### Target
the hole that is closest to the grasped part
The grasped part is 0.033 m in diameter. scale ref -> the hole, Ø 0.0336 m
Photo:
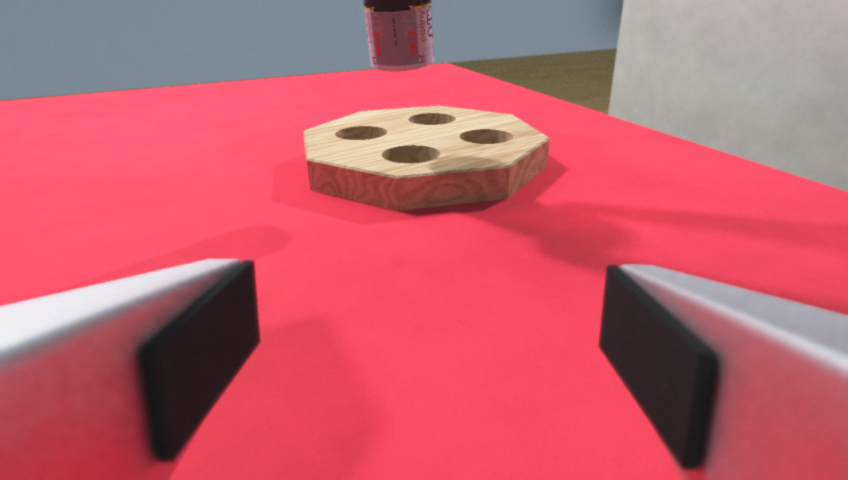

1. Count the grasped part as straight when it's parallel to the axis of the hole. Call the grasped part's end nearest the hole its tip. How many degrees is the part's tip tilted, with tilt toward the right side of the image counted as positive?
3°
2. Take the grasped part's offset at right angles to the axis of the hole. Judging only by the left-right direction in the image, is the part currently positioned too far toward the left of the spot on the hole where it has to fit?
Yes
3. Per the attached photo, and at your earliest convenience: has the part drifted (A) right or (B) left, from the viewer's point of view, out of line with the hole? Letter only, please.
B
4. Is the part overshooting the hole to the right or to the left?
left
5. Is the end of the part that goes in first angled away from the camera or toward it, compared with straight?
away
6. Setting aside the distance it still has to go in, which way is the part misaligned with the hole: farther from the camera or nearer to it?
Nearer
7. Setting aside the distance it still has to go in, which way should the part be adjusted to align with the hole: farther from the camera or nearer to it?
Farther
